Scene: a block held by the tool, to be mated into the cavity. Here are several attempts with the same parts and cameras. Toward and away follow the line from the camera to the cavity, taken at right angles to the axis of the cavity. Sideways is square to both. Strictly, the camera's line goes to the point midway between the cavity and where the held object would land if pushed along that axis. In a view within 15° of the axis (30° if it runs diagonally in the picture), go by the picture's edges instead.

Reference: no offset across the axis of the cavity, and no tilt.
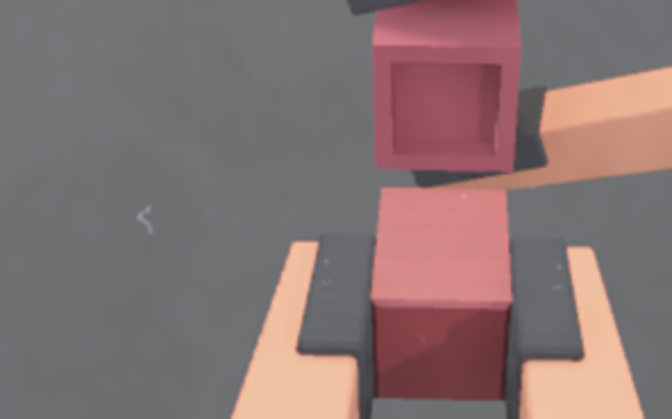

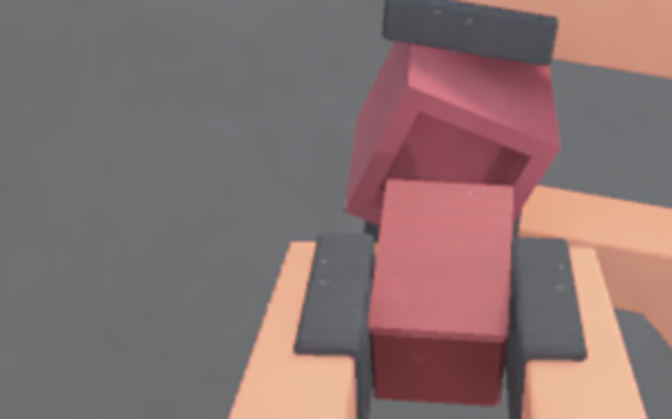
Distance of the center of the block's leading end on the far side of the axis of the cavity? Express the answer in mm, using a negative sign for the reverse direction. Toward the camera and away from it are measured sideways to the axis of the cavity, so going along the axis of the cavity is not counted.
+0.2

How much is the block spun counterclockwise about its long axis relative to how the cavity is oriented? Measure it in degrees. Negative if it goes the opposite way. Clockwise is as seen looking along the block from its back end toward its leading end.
+24

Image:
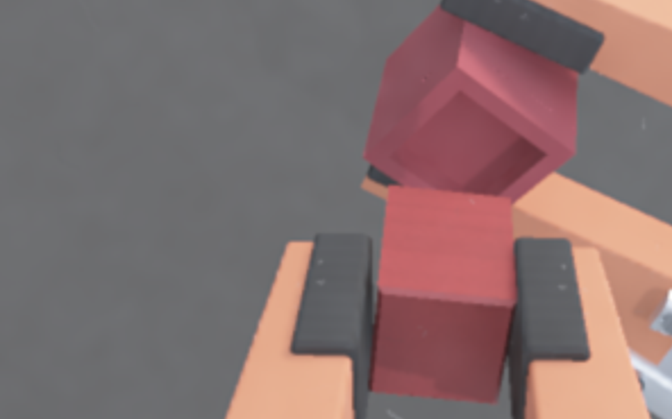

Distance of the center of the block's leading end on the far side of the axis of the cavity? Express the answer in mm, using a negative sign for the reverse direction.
-1.2

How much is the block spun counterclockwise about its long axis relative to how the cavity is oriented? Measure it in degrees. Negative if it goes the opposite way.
+33

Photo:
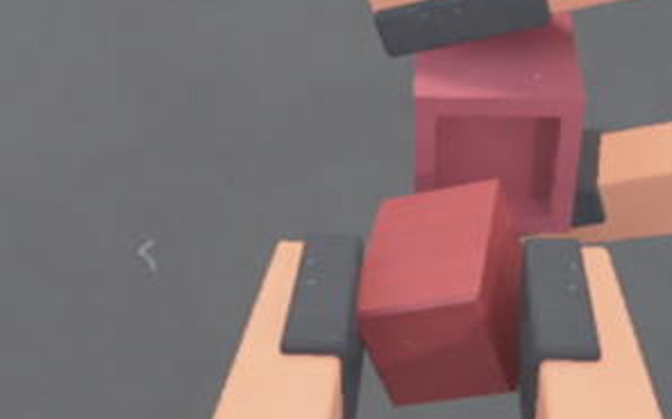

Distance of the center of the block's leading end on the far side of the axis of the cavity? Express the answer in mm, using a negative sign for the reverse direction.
+3.7

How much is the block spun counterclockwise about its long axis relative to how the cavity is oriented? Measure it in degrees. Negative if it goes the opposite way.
+19

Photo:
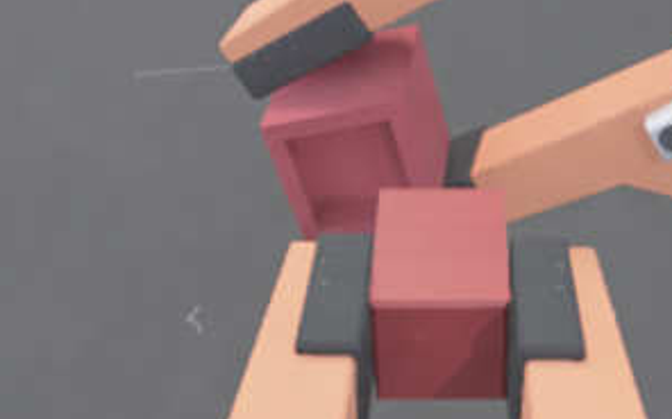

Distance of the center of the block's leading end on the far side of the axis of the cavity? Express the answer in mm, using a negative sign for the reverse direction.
-7.4

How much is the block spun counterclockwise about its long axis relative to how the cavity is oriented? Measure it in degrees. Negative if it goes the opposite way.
-13

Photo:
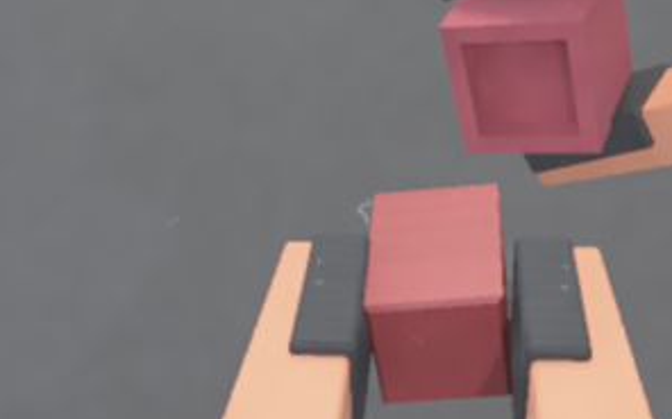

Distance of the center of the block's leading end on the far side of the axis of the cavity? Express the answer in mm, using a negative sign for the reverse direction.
+3.1

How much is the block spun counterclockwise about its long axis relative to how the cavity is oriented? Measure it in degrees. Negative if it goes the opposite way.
-5

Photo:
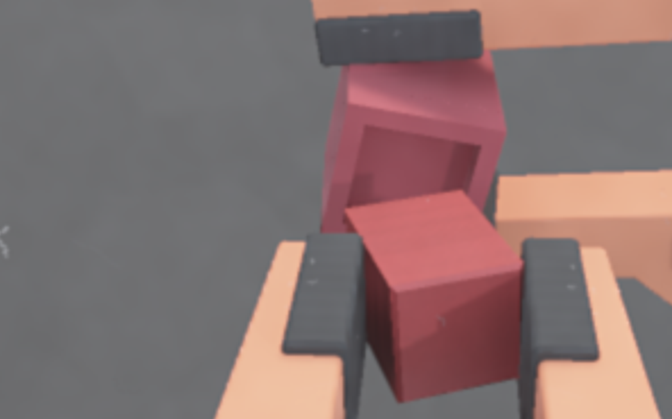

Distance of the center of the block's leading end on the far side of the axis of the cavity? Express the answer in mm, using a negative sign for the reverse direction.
+1.9

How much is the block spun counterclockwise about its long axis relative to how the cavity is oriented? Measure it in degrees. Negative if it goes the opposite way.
+14

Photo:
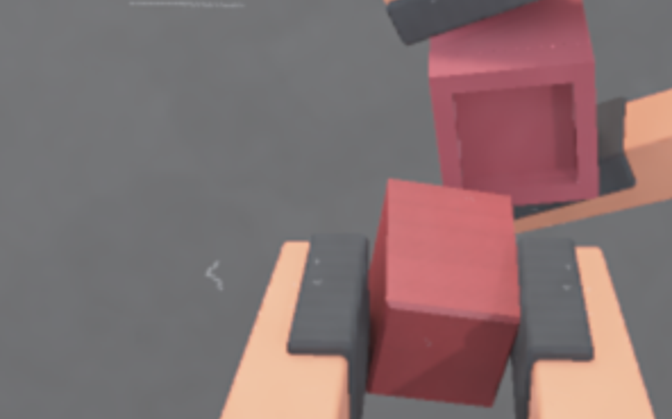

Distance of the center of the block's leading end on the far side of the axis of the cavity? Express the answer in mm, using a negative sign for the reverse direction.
+4.1

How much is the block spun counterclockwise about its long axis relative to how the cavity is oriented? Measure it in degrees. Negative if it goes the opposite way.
-18
